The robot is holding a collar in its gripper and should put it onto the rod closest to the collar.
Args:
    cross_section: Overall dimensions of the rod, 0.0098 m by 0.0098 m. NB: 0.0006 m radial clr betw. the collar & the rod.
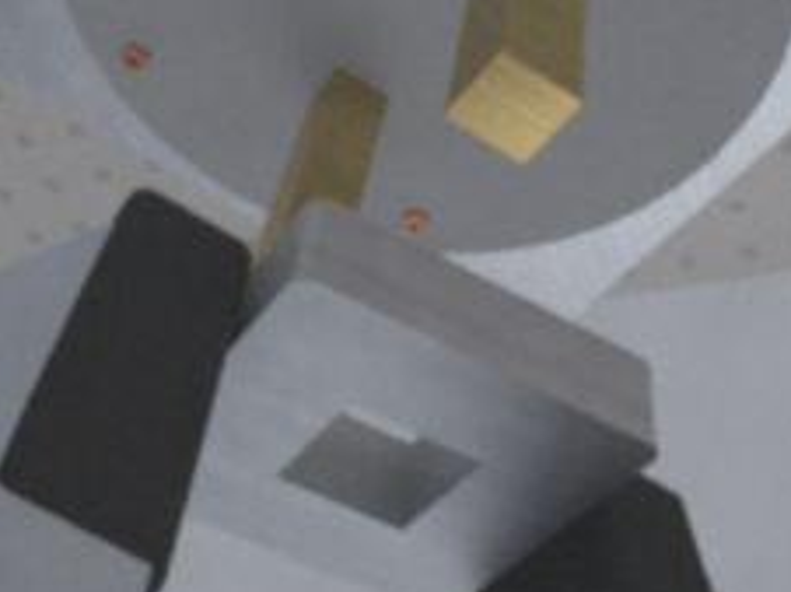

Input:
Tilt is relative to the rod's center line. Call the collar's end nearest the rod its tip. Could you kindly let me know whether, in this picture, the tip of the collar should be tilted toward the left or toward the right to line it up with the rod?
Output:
The tip should be tilted toward the right.

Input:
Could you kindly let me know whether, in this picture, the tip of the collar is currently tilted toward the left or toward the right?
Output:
The tip is tilted toward the left.

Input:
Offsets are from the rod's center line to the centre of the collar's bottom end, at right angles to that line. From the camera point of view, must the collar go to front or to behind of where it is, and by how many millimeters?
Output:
To front, 3.0 mm

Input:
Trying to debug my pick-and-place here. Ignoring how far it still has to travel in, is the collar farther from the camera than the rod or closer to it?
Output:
Farther

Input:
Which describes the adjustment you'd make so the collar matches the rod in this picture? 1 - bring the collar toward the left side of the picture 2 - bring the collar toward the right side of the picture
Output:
2

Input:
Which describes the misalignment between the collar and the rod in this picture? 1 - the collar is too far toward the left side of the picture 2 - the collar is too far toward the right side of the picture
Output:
1

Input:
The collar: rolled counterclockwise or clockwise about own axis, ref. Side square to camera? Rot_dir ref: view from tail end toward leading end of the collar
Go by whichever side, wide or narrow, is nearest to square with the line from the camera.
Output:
clockwise
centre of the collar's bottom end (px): (388,382)
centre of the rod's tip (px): (512,109)
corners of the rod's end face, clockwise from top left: (500,51), (582,103), (523,163), (444,114)
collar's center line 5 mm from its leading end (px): (381,439)
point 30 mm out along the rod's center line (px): (483,344)
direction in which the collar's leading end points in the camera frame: [0.08, -0.57, 0.82]
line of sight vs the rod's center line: 37°
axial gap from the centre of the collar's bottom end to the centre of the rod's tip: 32.7 mm
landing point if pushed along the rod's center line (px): (441,121)
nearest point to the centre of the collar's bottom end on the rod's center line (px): (480,372)
